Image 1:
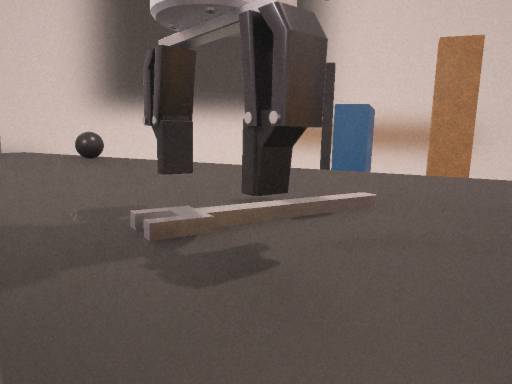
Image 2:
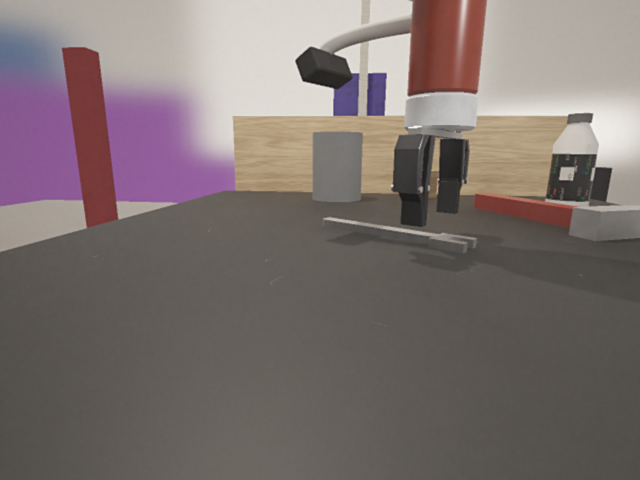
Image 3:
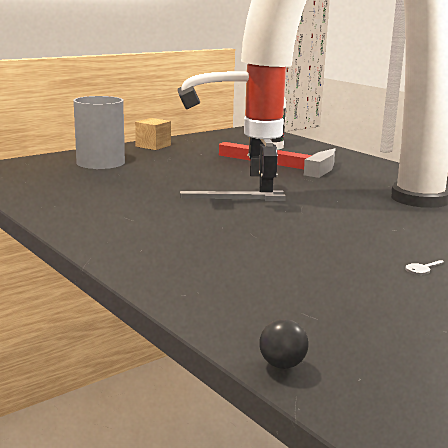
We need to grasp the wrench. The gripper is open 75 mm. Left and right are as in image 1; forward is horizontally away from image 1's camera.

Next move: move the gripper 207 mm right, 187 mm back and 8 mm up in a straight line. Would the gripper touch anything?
No.
